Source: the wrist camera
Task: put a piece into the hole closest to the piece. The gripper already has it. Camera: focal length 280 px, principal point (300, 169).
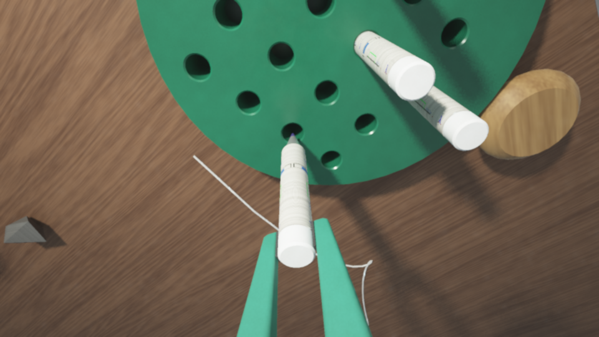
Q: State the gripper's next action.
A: It's lined up and straight, so push it straight in.
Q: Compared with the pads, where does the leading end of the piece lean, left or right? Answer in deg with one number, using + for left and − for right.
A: 0.0
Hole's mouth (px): (292, 133)
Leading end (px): (292, 134)
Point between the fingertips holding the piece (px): (296, 228)
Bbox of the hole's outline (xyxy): [282, 123, 303, 143]
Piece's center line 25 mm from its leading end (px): (293, 150)
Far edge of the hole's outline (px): (293, 143)
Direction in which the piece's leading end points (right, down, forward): [-0.04, -0.55, 0.83]
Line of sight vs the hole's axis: 26.1 deg
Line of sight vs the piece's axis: 26.2 deg
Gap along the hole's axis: 1.0 mm
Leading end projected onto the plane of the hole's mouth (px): (292, 133)
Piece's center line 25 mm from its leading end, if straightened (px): (293, 150)
